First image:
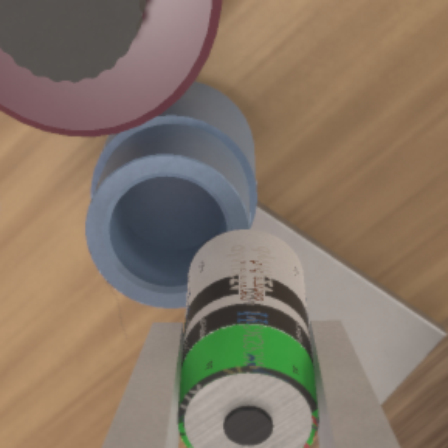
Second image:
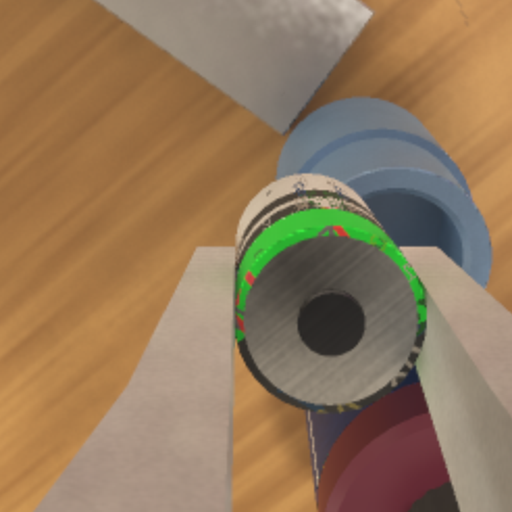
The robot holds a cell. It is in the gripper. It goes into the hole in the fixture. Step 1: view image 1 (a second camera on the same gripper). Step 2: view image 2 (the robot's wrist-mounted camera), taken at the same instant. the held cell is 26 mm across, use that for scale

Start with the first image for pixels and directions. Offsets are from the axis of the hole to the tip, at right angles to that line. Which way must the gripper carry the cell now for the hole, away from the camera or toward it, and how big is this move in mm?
Toward the camera, 5.4 mm.

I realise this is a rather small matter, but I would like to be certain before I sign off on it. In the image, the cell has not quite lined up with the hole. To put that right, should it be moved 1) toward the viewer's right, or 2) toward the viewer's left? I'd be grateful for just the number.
2

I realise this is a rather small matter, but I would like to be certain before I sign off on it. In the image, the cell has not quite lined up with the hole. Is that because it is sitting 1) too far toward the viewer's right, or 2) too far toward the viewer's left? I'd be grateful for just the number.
1

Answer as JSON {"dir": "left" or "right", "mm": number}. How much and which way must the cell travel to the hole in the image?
{"dir": "left", "mm": 18.4}

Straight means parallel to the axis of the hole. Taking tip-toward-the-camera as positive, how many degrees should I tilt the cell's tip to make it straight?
-6.9 degrees

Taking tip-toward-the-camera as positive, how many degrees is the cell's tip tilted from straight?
6.9 degrees

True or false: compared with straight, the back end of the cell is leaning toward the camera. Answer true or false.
false
